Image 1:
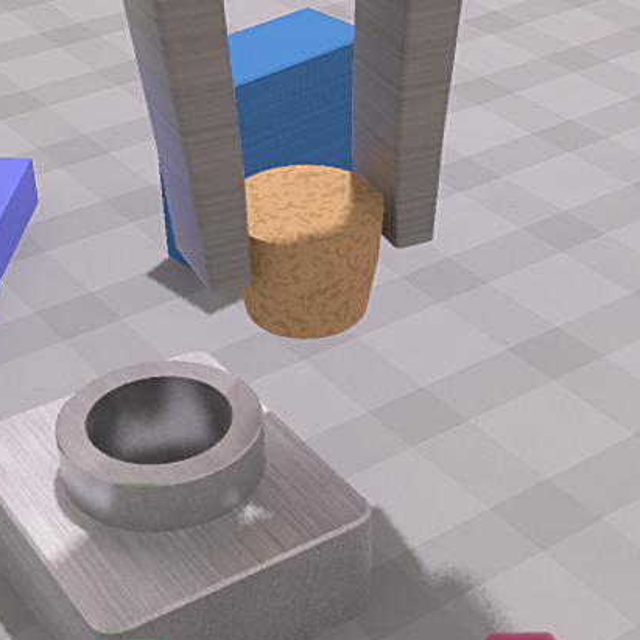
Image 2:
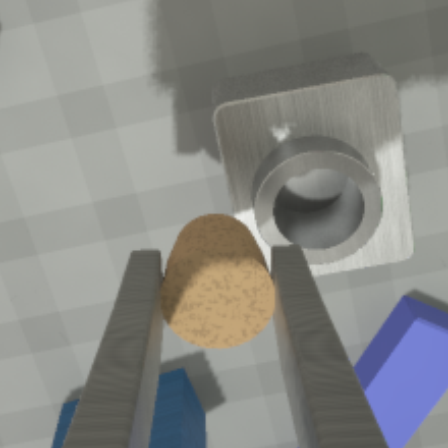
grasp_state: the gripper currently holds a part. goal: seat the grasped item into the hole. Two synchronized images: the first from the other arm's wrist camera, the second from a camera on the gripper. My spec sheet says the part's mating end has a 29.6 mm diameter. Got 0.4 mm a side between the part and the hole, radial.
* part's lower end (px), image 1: (306, 303)
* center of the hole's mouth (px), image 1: (159, 418)
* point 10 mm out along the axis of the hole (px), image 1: (154, 379)
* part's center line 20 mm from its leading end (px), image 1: (304, 220)
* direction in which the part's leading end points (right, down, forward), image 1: [0.00, 0.78, 0.63]
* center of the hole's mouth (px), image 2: (318, 210)
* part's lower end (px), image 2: (215, 250)
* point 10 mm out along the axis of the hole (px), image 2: (324, 226)
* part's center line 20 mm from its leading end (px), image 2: (217, 290)
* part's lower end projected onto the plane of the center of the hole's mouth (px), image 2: (214, 220)
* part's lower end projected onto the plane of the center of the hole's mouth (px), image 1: (308, 370)

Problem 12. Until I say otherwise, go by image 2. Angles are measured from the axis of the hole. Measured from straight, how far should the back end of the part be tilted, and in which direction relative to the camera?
2°, away from the camera

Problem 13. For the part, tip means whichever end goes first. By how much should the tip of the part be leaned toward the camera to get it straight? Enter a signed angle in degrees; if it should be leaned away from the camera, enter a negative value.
2°

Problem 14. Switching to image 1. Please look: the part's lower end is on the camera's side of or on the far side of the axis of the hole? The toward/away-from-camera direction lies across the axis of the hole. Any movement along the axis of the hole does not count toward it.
far side

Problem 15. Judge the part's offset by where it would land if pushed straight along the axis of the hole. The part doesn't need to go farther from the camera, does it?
No, it doesn't.
